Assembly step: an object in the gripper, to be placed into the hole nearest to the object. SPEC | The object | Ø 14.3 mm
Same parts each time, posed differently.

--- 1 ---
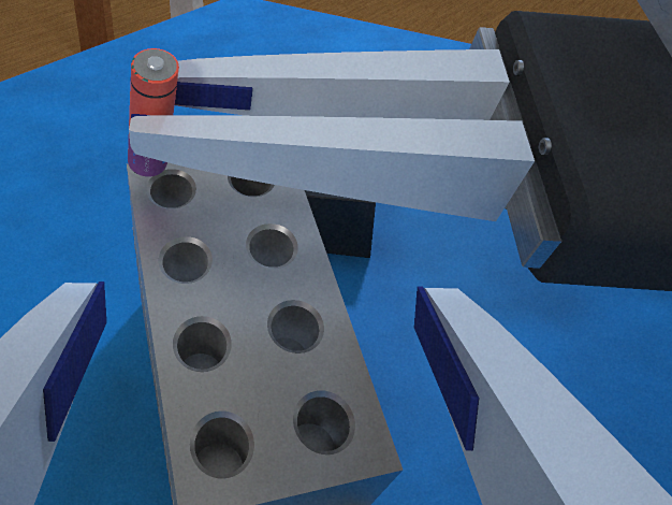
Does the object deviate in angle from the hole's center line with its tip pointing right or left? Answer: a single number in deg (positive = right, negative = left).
-5

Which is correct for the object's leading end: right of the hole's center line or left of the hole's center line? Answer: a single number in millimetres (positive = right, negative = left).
-8.1

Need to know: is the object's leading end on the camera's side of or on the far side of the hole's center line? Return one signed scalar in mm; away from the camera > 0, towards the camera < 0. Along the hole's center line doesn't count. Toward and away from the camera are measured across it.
5.3

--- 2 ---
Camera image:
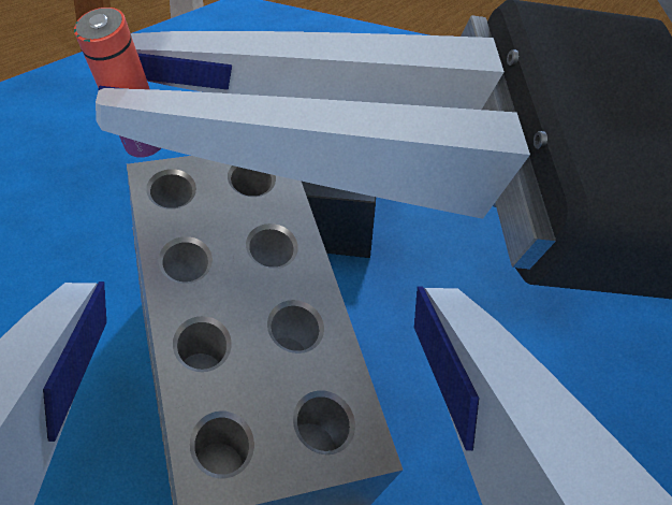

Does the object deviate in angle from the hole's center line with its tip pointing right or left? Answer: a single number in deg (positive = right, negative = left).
12

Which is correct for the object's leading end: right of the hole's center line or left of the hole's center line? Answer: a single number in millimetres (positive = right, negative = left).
-8.2

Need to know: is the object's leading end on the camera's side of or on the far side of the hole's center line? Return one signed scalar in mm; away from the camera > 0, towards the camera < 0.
-2.4

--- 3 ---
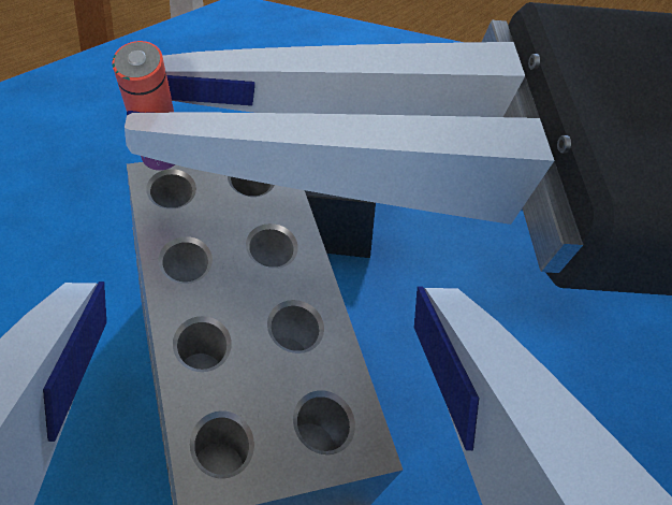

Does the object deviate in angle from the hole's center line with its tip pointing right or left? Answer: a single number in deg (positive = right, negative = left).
7

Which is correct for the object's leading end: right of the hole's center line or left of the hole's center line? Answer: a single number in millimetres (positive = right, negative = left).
-3.1

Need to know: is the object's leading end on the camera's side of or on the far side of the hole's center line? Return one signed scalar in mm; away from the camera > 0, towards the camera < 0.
0.5

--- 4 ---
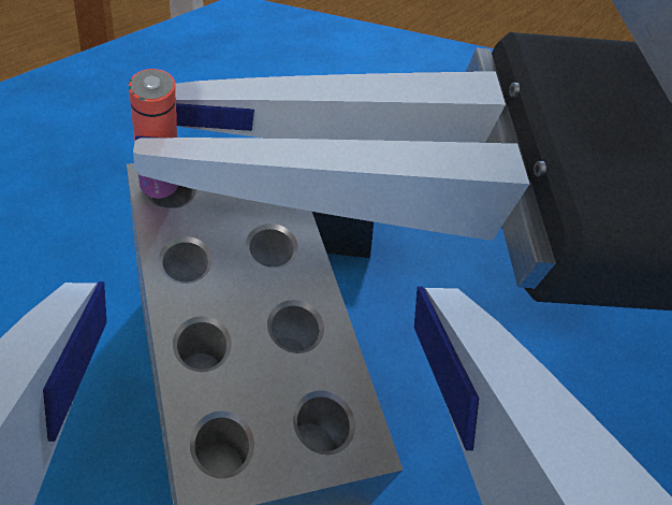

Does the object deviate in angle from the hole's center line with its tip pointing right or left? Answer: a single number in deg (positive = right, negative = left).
1

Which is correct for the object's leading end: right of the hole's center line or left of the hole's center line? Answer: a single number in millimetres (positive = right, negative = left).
-4.4

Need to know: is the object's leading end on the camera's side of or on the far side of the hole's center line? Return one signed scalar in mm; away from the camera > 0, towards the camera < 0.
0.6

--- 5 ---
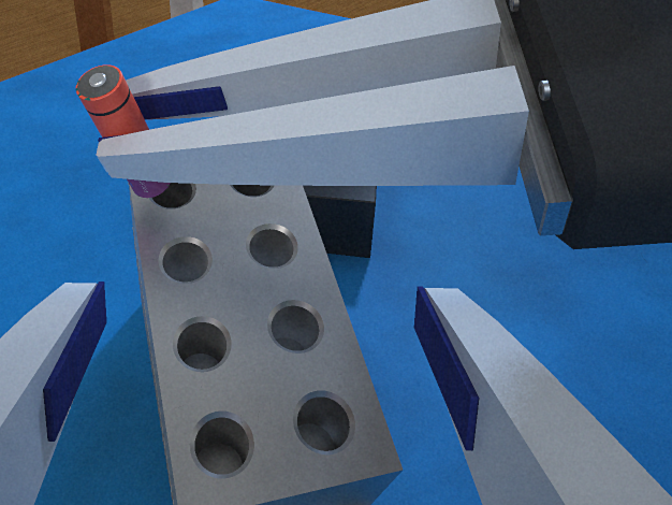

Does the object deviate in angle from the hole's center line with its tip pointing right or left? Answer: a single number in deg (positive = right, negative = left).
16

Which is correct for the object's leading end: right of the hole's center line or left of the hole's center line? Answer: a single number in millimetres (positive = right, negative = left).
-6.8

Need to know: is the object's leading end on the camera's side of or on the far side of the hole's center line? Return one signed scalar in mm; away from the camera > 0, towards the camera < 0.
-5.4
